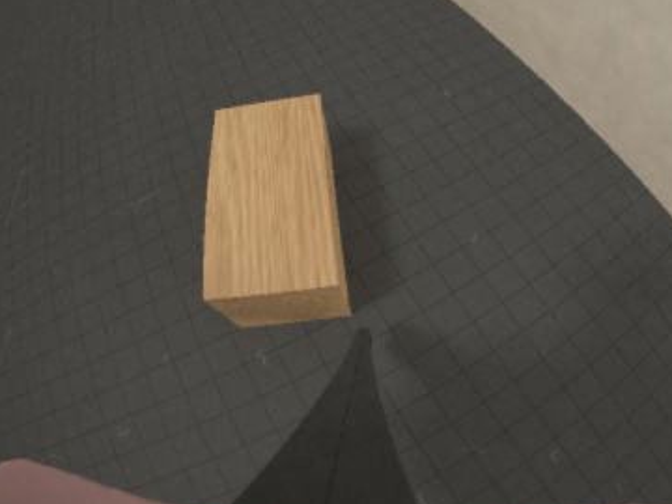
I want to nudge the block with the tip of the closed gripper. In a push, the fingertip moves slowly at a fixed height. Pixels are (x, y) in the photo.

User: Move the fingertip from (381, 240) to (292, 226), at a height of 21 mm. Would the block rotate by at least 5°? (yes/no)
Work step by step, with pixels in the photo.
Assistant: In the photo, it goes mostly left.
The center of mass is at (277, 210).
The push's line passes below the center of mass.
Pushing left, below the center of mass, turns it clockwise.
Answer: yes
